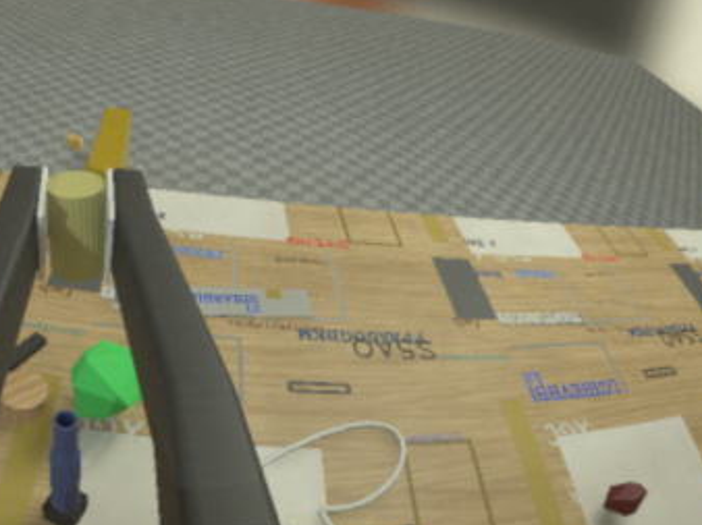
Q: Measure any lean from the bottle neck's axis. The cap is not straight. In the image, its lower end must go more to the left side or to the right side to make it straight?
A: left
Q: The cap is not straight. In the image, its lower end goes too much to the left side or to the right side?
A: right
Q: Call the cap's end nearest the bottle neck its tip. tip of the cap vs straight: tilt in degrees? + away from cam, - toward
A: -5°
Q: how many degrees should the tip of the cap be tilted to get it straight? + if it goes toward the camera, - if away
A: -5°
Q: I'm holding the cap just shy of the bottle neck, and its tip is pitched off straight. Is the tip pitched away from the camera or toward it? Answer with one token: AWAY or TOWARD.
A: TOWARD
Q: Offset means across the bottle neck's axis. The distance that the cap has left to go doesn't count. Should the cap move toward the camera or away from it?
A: away
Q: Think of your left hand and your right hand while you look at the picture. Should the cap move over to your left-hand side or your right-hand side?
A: It should move over to the left-hand side.
